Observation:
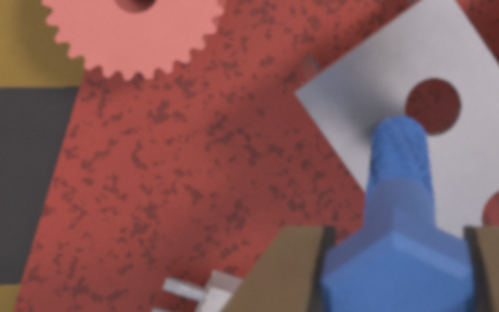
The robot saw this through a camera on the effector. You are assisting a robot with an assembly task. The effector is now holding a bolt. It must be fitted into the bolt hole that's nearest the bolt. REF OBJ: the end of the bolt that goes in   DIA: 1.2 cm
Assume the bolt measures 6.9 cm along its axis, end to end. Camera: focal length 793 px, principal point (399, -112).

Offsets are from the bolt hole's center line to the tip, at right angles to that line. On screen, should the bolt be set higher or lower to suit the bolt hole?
higher
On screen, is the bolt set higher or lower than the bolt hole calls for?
lower
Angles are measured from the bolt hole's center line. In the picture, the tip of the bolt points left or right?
right
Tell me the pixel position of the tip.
(399, 143)
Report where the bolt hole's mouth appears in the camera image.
(433, 107)
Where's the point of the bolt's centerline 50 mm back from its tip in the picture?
(399, 252)
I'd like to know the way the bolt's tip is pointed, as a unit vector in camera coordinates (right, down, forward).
[0.00, 0.00, 1.00]
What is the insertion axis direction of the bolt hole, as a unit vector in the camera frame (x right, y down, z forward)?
[-0.18, 0.01, 0.98]
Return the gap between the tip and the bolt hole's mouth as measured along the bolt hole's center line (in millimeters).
3 mm
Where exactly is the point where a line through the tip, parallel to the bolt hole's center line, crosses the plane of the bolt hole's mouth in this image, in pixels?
(397, 139)
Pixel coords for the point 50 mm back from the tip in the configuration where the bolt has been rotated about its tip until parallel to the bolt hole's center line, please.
(461, 248)
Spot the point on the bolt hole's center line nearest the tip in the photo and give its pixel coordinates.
(436, 110)
